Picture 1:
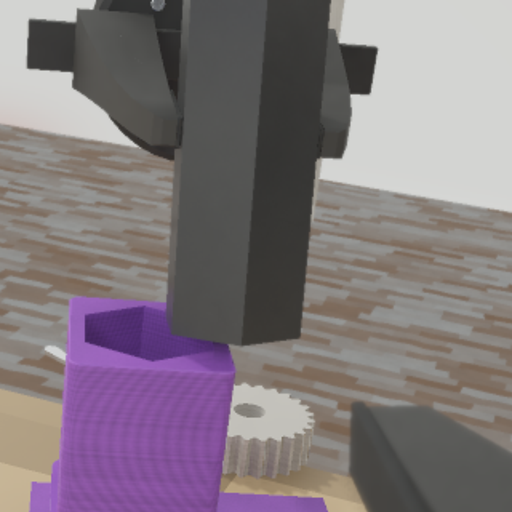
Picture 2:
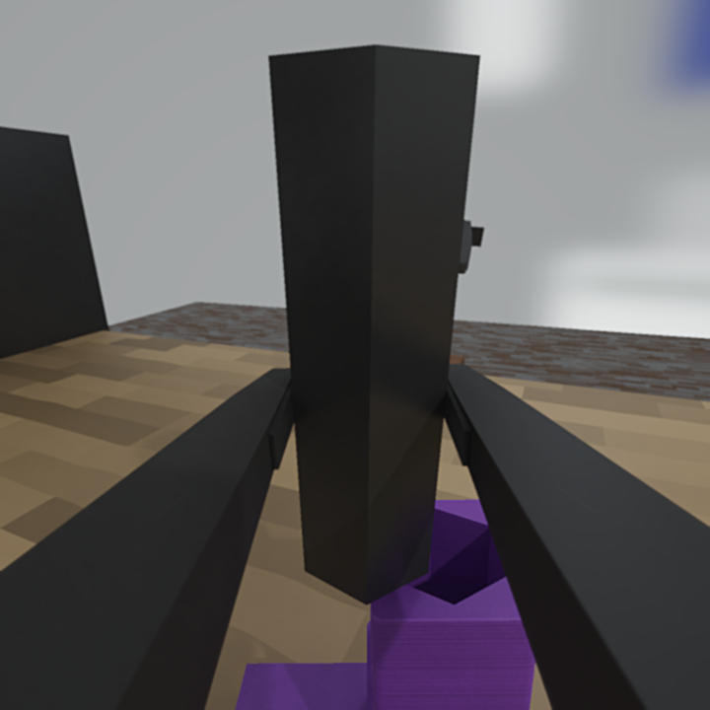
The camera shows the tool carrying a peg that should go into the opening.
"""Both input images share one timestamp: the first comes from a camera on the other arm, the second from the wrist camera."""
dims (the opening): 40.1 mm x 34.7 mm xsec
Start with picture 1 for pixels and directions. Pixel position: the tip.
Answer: (231, 327)
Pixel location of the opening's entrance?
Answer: (148, 332)
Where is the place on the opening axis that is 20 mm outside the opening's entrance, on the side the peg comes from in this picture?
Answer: (155, 262)
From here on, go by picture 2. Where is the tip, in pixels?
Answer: (366, 543)
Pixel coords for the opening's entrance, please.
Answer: (441, 549)
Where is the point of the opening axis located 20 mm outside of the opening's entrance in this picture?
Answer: (443, 492)
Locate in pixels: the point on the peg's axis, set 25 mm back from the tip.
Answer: (367, 477)
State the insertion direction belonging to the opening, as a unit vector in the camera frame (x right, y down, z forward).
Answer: [0.03, 0.95, 0.31]
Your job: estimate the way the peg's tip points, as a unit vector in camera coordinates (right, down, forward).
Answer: [0.00, 0.90, 0.44]
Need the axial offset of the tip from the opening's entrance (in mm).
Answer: 2.9
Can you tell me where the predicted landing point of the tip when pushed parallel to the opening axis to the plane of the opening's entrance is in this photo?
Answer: (366, 551)
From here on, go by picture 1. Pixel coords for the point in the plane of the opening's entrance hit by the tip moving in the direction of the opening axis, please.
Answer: (229, 336)
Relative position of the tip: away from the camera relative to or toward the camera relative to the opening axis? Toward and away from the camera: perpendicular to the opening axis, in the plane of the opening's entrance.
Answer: away
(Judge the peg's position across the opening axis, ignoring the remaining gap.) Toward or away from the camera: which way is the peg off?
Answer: Away from the camera
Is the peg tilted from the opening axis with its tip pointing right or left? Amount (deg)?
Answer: 3 degrees right
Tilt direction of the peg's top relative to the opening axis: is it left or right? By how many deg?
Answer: 3 degrees left
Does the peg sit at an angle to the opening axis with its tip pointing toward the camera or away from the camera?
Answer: toward
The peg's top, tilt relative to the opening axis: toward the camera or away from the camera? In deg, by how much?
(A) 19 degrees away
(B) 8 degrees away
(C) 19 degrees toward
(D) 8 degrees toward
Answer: B
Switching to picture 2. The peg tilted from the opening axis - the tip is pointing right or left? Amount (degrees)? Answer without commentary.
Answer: 3 degrees left
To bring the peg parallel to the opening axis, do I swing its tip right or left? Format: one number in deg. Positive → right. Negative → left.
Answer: 3
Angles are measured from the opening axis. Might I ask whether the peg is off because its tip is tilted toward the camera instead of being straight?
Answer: No
